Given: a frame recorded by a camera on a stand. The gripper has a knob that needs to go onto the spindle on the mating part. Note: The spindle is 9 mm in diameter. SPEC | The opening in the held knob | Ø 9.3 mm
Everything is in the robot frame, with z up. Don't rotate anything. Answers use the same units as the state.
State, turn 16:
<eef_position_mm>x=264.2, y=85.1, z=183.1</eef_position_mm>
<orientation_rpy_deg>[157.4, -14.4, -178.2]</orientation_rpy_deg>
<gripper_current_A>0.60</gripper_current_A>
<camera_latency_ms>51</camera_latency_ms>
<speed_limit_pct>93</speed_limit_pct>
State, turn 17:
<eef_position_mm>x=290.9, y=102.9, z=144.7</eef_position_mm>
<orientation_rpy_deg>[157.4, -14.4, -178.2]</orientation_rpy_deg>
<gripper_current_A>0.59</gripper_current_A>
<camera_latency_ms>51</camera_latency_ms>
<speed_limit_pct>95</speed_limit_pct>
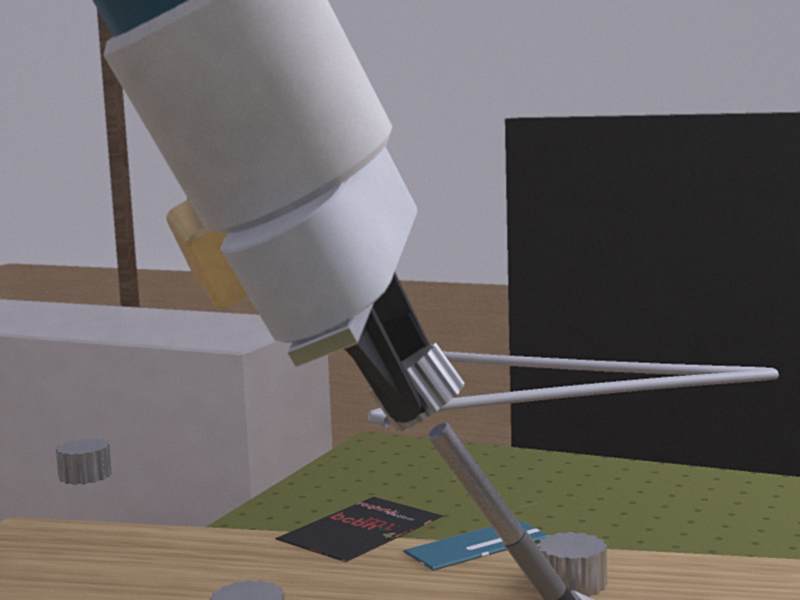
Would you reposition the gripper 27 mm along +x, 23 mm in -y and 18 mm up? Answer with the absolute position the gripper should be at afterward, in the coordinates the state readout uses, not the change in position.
x=317.9, y=79.9, z=162.7
